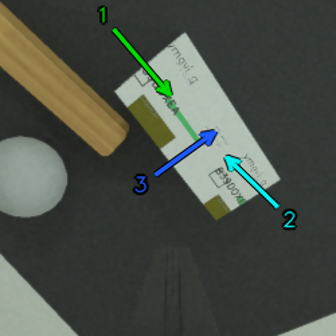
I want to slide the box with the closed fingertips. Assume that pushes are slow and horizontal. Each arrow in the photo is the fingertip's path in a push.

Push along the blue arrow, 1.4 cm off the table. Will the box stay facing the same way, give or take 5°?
No
